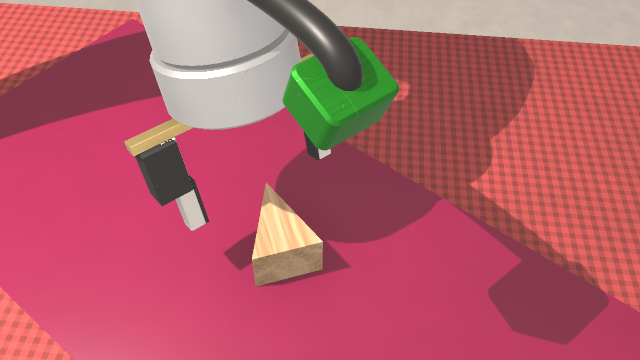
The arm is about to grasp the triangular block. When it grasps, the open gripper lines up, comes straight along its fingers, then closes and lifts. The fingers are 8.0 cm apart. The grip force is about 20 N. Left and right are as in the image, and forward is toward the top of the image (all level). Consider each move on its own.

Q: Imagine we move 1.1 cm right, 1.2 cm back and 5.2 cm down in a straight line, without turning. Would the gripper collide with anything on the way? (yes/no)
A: yes

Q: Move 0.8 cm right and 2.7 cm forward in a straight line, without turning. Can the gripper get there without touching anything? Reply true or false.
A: true

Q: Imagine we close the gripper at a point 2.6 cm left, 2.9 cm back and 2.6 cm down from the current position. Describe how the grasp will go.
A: A finger hits the triangular block on the way in.

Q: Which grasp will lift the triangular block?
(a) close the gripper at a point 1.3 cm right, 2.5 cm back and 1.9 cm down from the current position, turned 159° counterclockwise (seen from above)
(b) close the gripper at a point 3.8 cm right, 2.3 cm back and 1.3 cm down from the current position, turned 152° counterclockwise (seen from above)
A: (a)

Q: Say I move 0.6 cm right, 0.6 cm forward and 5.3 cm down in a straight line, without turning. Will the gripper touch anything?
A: Yes

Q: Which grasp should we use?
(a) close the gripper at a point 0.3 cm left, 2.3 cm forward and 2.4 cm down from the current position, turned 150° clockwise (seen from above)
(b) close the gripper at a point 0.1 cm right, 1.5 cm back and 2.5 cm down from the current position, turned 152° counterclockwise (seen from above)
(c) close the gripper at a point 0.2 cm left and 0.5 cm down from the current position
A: (b)
